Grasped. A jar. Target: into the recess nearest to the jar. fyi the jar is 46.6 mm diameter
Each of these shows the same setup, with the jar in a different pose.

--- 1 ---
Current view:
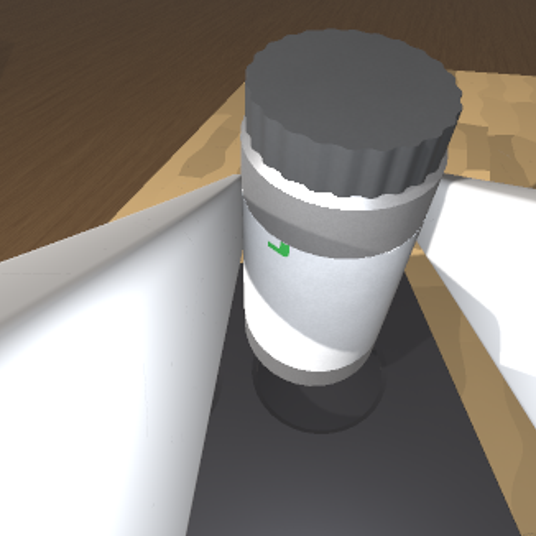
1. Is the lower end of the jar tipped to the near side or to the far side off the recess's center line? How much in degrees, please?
10° to the far side
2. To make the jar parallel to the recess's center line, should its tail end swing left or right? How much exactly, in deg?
6° left
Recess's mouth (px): (319, 364)

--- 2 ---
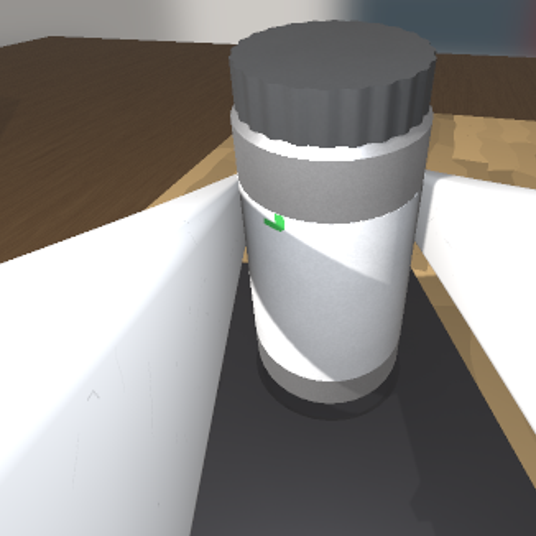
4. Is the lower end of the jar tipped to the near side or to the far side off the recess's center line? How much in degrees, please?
8° to the far side
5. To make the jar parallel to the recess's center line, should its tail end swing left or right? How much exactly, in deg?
0°
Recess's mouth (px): (327, 355)

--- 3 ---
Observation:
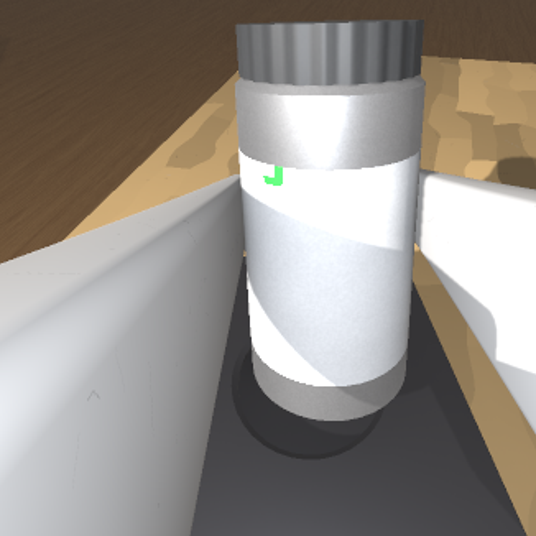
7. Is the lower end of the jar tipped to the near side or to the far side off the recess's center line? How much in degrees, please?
15° to the near side
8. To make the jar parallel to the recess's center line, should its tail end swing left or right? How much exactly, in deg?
0°
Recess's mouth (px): (309, 375)

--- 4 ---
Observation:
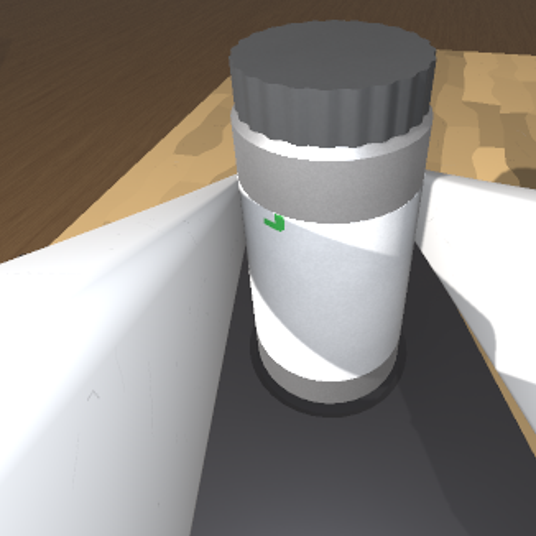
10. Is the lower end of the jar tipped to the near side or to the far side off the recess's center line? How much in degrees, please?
0°
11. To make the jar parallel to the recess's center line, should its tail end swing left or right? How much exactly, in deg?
0°
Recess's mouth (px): (327, 340)

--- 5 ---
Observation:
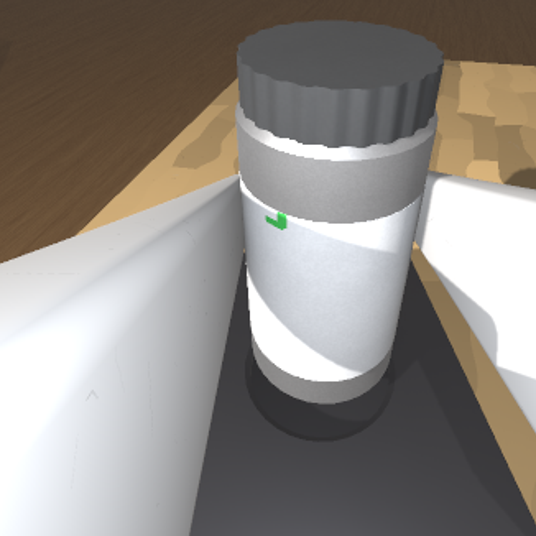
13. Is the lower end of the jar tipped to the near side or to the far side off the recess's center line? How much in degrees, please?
0°
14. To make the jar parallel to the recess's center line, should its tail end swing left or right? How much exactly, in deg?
2° left
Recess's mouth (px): (319, 363)

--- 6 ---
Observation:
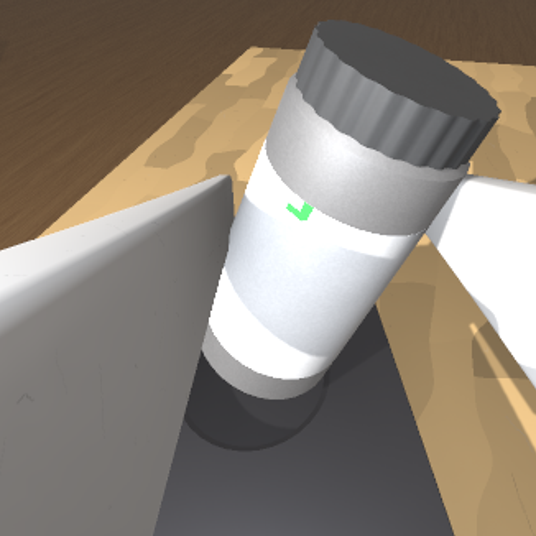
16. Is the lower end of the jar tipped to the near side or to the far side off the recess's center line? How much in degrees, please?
4° to the far side
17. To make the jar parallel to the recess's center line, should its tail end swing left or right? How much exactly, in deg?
22° left
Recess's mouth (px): (252, 369)

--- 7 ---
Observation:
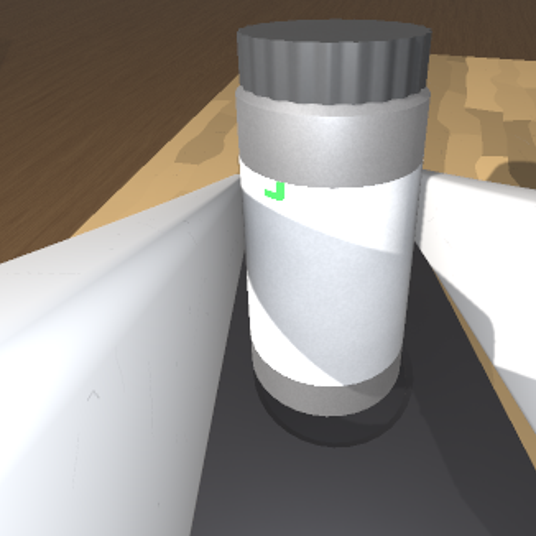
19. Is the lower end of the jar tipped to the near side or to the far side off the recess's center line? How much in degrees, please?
10° to the near side
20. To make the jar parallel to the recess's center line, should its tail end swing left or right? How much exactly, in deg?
0°
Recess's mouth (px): (332, 364)
